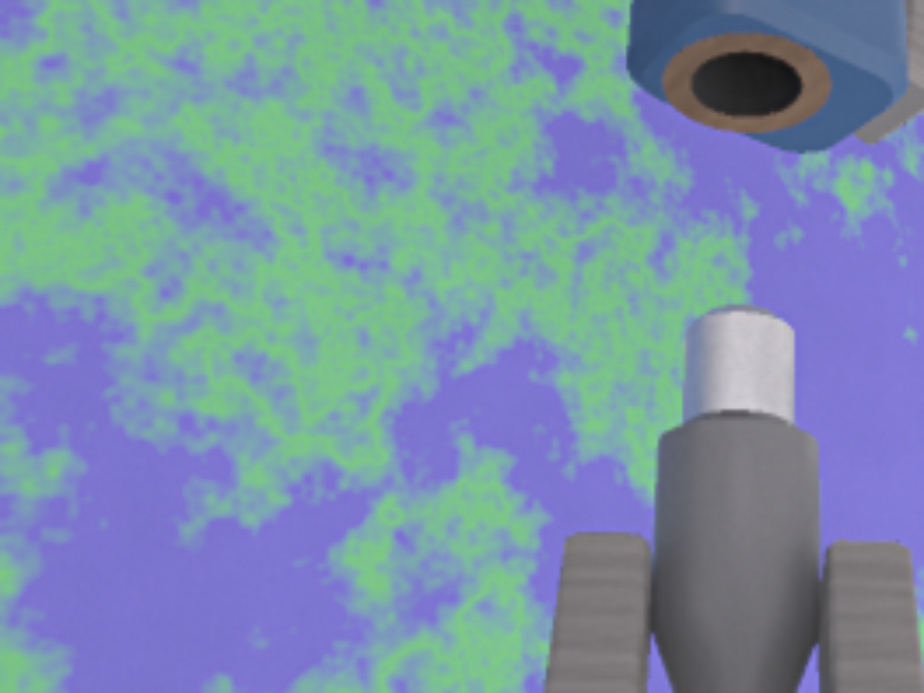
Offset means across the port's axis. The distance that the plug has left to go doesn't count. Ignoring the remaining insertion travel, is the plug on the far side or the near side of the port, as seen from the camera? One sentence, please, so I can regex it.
It is on the far side.

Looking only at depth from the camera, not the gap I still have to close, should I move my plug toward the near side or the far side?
Toward the near side.

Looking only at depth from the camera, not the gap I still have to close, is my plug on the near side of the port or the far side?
It's on the far side.
